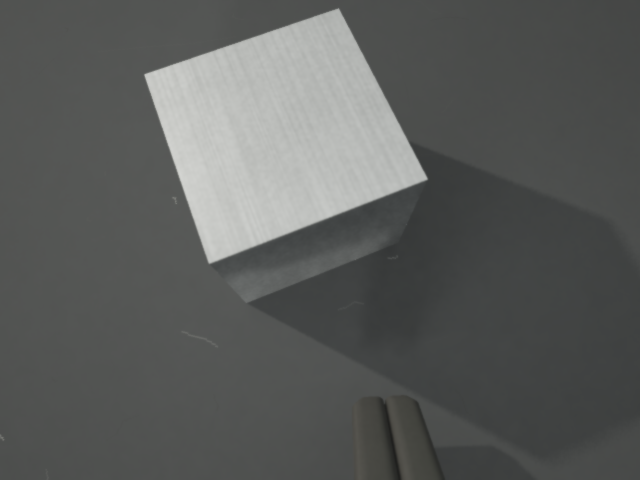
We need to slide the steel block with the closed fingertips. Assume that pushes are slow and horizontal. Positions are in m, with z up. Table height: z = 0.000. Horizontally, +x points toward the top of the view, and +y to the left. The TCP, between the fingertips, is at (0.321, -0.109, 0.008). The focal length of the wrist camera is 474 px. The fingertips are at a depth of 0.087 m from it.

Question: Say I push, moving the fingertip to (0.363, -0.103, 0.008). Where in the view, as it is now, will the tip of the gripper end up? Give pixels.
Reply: (348, 193)

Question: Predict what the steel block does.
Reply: It slides, and turns counterclockwise by about 20° (seen from above).

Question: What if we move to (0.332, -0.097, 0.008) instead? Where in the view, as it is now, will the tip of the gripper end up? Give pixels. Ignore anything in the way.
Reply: (316, 344)
